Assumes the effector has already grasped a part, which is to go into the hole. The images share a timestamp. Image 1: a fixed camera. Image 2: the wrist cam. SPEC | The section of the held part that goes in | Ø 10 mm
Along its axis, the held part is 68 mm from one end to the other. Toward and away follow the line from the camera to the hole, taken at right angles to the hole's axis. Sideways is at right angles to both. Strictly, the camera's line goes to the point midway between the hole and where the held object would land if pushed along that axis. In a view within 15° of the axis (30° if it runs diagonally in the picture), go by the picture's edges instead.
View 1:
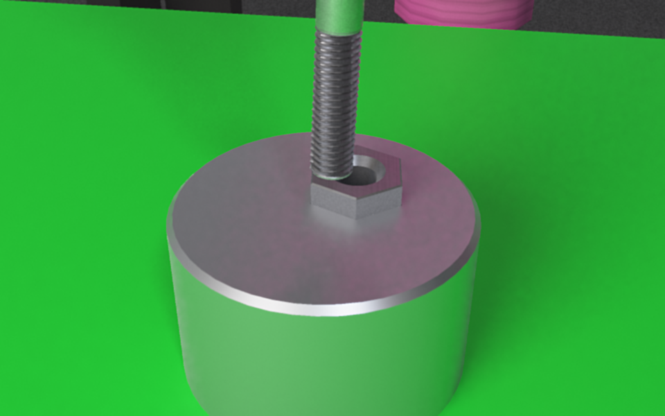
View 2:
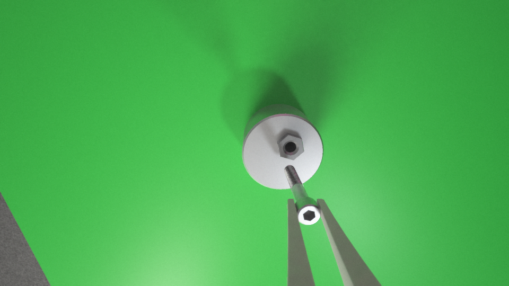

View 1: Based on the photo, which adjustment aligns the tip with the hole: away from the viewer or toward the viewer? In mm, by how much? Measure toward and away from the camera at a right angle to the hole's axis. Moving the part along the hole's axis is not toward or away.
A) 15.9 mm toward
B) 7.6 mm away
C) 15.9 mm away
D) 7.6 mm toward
C

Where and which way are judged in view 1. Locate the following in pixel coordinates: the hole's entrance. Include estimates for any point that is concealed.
(356, 170)

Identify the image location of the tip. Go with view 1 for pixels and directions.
(331, 169)

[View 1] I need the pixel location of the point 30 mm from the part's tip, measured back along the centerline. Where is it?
(338, 46)

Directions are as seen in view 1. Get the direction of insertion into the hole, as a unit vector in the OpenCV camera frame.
[0.00, 0.82, 0.57]

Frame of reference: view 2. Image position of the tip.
(289, 169)

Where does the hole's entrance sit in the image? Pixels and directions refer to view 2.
(290, 147)

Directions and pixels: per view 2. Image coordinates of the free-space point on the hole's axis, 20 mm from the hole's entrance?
(294, 156)

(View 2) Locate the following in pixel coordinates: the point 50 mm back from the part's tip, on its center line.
(302, 200)

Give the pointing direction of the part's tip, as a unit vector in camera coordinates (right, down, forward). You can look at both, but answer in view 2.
[-0.04, -0.32, 0.95]

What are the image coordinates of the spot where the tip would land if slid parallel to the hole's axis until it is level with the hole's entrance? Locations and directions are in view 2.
(287, 164)

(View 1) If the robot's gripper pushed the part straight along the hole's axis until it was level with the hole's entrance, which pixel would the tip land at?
(331, 205)
